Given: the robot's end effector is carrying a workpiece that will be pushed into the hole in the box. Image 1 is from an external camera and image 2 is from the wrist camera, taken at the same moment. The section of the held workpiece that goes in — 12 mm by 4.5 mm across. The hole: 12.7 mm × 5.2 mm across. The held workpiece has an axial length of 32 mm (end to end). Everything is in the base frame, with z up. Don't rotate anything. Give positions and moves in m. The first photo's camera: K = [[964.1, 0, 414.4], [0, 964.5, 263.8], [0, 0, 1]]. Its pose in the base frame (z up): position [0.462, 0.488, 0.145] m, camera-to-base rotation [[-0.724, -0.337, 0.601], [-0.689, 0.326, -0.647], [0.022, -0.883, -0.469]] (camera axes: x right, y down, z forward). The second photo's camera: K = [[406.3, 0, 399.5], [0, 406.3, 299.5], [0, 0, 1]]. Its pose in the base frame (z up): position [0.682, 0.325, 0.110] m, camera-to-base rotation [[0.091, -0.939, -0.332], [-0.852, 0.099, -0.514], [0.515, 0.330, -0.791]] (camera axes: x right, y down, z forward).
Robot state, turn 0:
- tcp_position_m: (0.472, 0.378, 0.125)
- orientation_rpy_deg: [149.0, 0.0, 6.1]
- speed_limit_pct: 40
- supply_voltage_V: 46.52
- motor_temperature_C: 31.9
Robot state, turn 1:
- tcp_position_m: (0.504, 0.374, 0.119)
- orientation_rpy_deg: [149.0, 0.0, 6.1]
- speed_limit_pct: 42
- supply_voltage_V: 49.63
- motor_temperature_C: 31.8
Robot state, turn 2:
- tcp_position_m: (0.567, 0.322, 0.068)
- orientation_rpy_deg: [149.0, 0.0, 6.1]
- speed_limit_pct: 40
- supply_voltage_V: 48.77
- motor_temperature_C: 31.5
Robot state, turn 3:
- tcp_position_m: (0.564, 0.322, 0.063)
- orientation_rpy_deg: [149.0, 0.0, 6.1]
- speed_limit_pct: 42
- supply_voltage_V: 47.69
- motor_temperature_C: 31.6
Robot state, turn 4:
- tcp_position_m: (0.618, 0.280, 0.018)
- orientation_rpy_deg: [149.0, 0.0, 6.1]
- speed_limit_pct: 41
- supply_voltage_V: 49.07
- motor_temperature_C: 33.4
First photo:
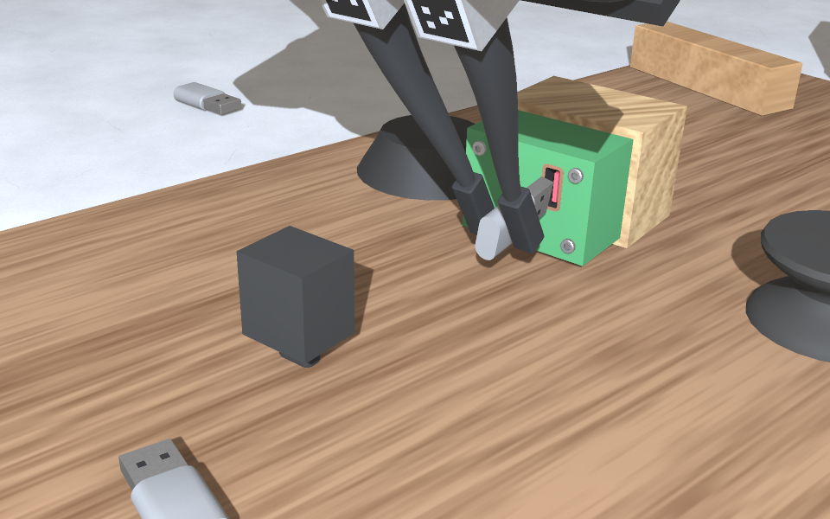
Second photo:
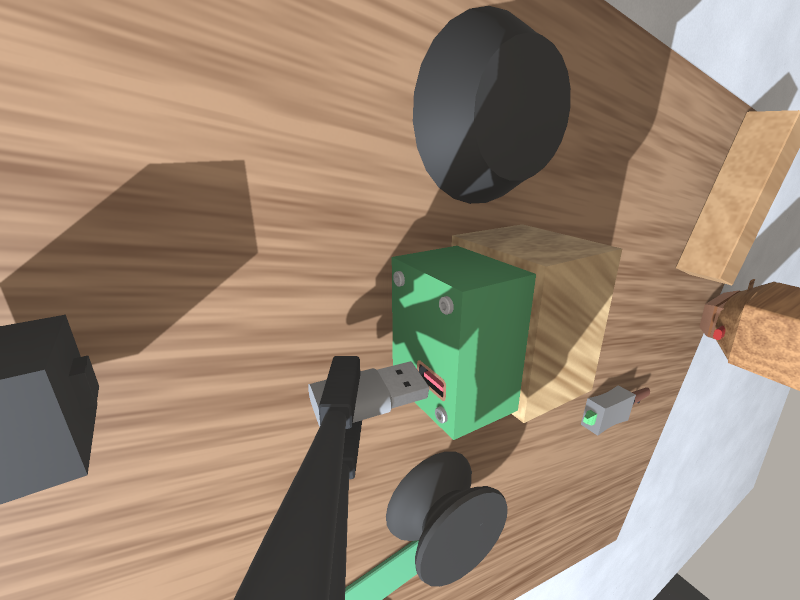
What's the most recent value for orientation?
[149.0, 0.0, 6.1]
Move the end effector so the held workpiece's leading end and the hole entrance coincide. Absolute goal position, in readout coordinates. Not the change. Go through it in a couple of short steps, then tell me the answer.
Now at (0.618, 0.280, 0.018)
Move by (0.000, -0.003, 0.001)
x: 0.618 + 0.000 = 0.618
y: 0.280 - 0.003 = 0.277
z: 0.018 + 0.001 = 0.019
=> (0.618, 0.277, 0.019)
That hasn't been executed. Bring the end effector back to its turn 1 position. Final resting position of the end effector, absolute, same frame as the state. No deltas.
(0.504, 0.374, 0.119)
